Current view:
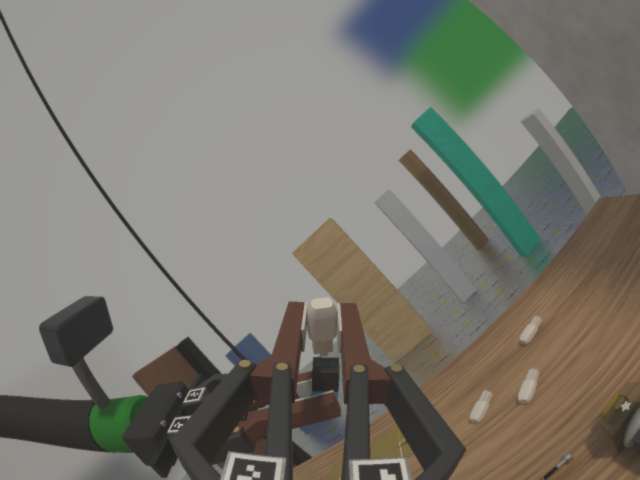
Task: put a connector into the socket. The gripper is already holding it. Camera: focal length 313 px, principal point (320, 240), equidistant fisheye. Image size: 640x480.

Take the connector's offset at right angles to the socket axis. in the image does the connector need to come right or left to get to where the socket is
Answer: right

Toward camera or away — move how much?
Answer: 4 mm toward the camera.

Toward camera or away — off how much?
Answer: 4 mm away from the camera.

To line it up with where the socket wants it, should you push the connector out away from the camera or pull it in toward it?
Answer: Pull in

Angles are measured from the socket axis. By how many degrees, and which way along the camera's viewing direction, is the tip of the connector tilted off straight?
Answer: 18° away from the camera

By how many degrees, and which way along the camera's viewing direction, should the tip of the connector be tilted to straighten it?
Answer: 18° toward the camera

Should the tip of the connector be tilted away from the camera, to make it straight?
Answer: No

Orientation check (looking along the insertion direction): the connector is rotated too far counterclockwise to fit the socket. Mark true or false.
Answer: True

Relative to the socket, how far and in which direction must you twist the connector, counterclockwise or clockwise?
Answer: Twist it 11° clockwise.

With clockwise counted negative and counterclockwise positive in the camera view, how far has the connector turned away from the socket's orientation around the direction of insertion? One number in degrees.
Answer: +11°
